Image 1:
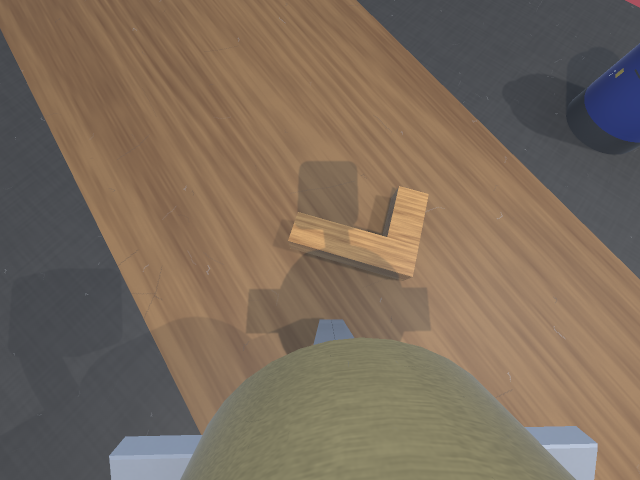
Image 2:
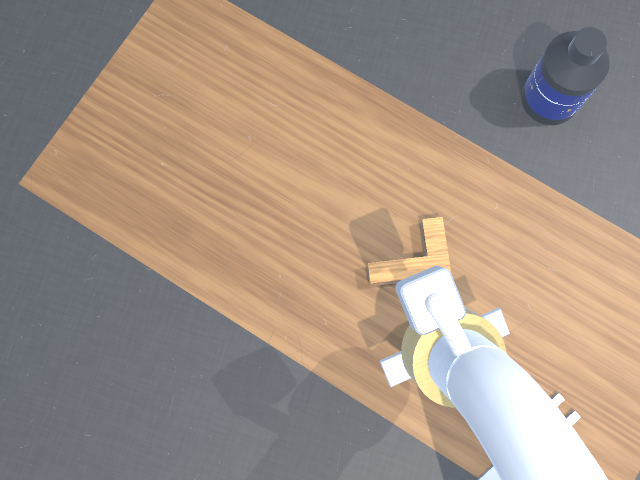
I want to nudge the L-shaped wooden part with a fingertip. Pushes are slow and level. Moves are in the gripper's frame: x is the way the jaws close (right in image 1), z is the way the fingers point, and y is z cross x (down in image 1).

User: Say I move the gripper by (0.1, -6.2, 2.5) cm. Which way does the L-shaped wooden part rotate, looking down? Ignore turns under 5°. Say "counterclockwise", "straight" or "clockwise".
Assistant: clockwise

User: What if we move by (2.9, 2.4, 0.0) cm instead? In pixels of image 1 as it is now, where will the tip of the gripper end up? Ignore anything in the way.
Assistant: (379, 363)

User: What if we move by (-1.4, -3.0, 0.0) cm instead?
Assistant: (305, 273)
